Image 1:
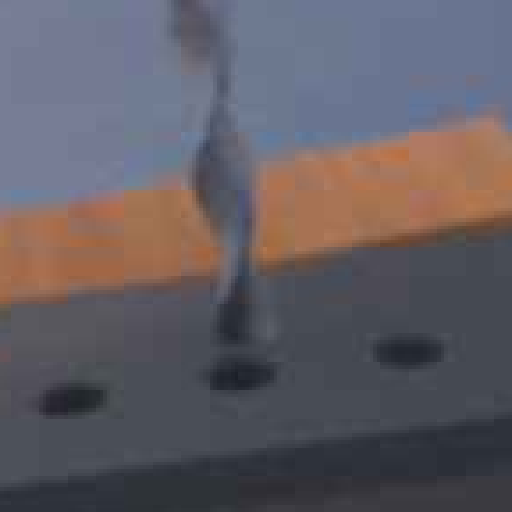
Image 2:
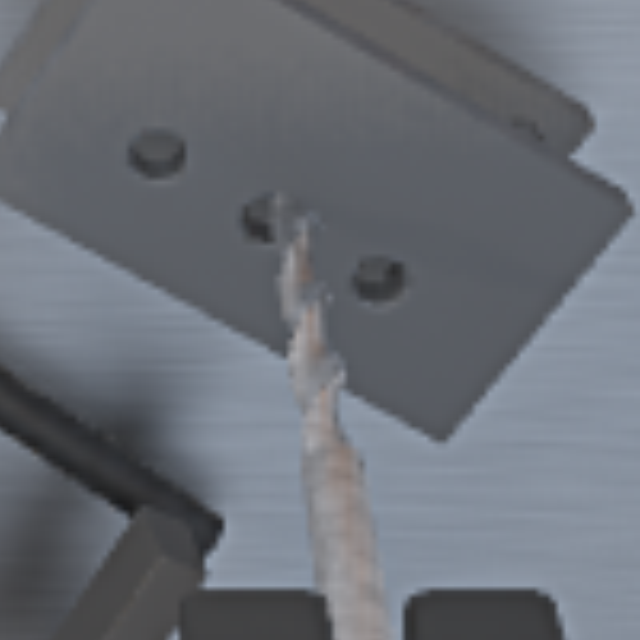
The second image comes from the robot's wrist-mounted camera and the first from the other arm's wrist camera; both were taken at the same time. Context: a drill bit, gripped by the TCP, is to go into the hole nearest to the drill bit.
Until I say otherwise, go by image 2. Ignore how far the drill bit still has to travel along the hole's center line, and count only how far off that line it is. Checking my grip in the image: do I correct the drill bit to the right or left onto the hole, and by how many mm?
Left, 2.3 mm
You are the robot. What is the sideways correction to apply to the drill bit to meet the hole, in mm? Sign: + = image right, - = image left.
-2.3 mm
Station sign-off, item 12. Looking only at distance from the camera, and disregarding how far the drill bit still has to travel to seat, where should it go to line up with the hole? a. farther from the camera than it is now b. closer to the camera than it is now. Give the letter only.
a
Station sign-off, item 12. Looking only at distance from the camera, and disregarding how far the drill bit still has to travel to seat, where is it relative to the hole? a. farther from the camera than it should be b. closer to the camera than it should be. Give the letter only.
b
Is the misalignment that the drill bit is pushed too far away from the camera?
No
